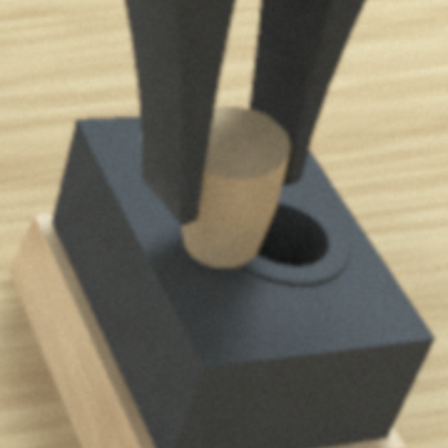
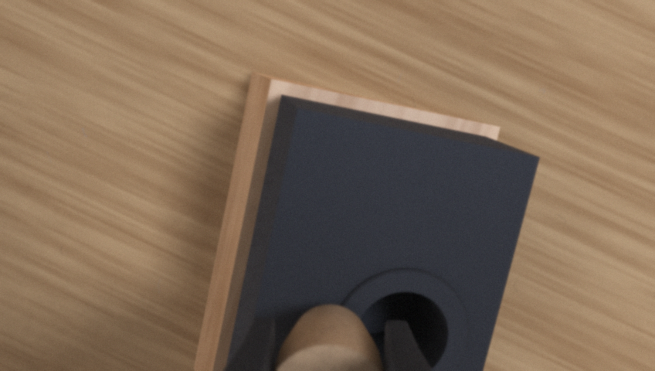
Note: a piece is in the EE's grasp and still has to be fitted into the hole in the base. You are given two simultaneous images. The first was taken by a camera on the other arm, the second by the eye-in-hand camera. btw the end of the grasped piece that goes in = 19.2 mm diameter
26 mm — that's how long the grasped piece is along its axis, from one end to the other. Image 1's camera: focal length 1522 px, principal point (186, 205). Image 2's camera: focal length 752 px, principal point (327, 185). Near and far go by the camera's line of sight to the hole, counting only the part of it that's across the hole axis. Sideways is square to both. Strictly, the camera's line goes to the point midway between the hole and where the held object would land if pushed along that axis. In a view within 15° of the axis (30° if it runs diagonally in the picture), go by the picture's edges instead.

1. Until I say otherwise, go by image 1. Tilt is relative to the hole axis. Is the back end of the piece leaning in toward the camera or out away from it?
toward
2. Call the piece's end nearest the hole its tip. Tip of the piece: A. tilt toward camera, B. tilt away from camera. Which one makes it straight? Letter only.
A
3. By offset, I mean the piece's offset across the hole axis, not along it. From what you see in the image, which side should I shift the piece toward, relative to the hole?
The right
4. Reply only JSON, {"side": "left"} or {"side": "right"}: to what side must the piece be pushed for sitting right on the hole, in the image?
{"side": "right"}
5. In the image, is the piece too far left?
Yes
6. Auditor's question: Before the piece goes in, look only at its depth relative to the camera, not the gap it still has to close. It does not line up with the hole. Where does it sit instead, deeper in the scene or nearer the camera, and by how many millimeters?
Nearer the camera, 11 mm
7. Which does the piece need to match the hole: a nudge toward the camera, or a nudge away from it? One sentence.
It needs a nudge away from the camera.
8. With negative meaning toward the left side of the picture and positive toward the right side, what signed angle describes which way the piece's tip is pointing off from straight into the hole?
+7°
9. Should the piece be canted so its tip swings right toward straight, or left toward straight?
Left
